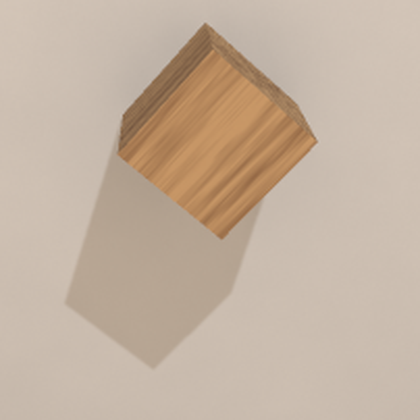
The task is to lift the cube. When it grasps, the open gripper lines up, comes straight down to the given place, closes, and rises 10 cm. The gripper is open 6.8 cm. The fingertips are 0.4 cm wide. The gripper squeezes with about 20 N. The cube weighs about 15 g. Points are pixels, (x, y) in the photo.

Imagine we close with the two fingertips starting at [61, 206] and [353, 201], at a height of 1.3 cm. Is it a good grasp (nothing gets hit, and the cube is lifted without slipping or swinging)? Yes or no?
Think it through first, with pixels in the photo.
Way in: clear.
The fingers overlap it by 1.6 cm from their tips.
They meet a corner or a slope.
That's too steep for friction to hold.
Answer: No
